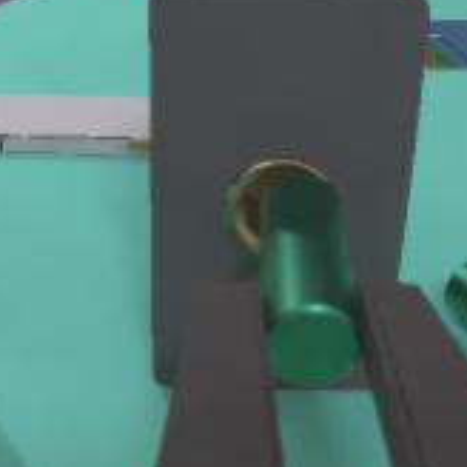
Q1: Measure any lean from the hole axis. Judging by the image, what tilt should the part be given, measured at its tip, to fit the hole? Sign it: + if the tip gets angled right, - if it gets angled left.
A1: -2.3°
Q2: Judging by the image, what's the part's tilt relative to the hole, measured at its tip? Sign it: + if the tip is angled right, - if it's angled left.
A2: 2.3°
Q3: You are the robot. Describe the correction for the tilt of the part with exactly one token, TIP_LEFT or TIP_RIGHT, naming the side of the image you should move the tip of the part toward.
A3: TIP_LEFT
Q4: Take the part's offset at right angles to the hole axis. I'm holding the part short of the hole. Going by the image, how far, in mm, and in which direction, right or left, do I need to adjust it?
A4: 3.4 mm, left
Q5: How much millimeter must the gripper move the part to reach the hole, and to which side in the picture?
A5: 3.4 mm to the left
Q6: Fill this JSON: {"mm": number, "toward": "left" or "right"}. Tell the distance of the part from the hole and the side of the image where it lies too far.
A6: {"mm": 3.4, "toward": "right"}
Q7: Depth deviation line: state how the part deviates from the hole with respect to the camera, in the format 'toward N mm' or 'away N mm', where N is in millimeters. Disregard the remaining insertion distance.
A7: toward 3.8 mm
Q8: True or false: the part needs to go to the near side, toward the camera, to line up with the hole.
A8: False
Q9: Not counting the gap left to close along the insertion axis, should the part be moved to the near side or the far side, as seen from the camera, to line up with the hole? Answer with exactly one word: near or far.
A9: far
